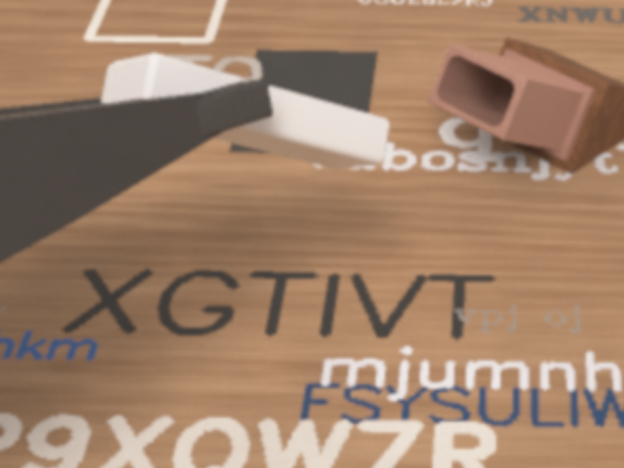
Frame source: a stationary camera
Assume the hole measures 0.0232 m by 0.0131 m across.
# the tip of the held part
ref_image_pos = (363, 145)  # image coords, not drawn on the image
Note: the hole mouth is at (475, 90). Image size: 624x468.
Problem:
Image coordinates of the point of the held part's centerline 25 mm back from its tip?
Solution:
(272, 120)
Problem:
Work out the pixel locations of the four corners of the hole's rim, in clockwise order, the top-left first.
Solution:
(451, 51), (518, 83), (499, 130), (433, 97)
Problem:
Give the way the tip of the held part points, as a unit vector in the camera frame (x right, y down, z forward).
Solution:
[0.76, 0.25, 0.60]
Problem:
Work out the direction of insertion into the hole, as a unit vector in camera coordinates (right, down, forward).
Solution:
[0.55, 0.14, 0.82]
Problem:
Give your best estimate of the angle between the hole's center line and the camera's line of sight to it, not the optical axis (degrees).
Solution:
35 degrees
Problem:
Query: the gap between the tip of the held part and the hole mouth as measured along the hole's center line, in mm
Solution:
53.8 mm
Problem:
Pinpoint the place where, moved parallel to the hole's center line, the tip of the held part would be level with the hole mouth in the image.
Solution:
(493, 165)
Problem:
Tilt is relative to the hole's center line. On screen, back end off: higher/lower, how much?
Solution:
Higher, 4°
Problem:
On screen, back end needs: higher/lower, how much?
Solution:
Lower, 4°
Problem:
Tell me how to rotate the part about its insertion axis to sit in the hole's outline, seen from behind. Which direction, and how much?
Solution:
Clockwise, 23 degrees
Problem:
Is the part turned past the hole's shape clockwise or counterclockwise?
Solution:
counterclockwise
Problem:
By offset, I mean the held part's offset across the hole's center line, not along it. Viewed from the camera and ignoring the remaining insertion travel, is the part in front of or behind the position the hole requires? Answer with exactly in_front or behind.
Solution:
in_front
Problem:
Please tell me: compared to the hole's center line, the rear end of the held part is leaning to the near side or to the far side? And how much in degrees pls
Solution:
far side, 18 degrees
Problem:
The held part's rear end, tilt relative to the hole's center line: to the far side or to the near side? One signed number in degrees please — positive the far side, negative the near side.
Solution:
+18
